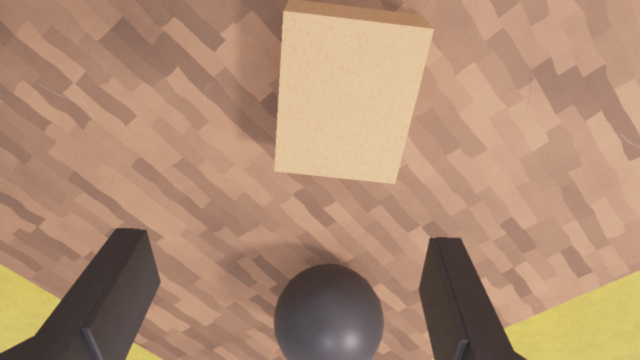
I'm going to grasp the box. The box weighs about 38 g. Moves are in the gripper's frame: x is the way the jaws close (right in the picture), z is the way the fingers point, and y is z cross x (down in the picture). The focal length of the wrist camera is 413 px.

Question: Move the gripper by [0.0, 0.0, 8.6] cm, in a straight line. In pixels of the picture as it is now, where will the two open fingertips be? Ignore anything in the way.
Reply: [219, 128] and [389, 132]

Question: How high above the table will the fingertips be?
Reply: 3.9 cm

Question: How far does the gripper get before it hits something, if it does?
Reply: All the way
